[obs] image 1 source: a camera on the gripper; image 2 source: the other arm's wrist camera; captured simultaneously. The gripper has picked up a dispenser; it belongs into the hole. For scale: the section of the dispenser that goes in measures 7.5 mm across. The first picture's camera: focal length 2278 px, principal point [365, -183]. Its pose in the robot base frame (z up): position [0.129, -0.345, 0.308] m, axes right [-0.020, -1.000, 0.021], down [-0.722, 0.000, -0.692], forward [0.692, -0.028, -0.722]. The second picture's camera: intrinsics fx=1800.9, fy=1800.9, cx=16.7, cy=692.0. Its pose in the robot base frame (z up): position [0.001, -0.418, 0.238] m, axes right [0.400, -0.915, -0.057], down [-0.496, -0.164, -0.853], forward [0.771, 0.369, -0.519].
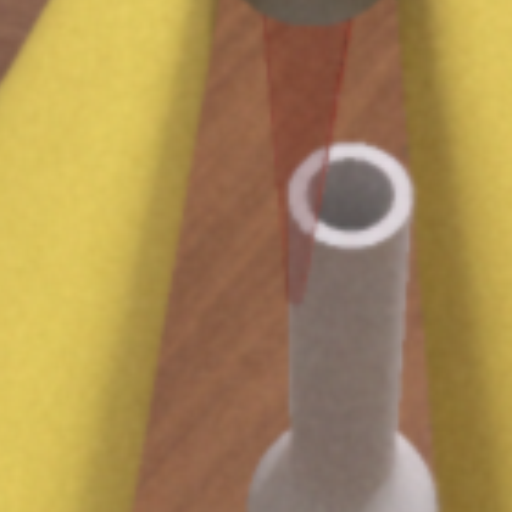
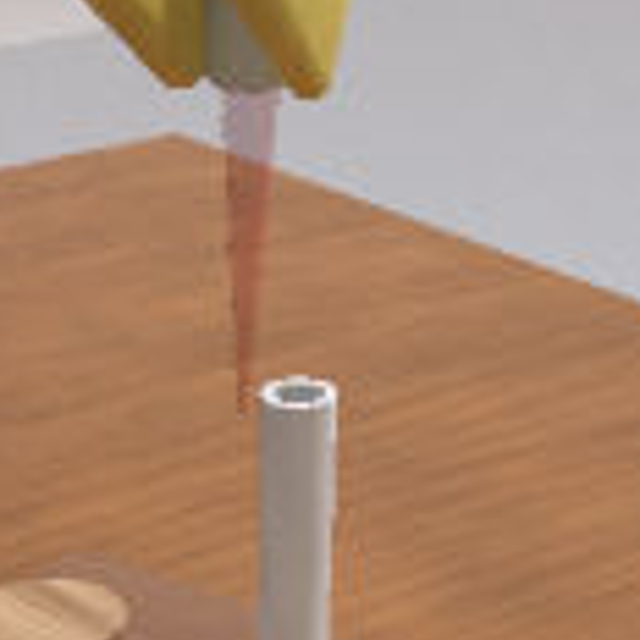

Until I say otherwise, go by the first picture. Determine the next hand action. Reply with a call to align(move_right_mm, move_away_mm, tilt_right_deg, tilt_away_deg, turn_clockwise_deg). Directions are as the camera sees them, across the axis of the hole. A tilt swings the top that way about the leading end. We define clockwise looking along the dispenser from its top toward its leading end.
align(4.8, 11.9, -1, 2, 0)
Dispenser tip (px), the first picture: [295, 297]
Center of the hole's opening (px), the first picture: [350, 194]
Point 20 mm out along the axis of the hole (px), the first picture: [354, 59]
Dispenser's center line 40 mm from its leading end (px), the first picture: [307, 20]
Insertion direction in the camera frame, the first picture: [-0.02, 0.69, 0.72]
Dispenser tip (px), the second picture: [242, 408]
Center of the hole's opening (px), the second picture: [298, 392]
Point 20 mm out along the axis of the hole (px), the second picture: [302, 262]
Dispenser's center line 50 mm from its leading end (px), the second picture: [251, 54]
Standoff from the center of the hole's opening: 0.0016 m
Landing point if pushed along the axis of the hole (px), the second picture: [242, 419]
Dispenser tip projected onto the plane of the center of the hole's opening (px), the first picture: [295, 307]
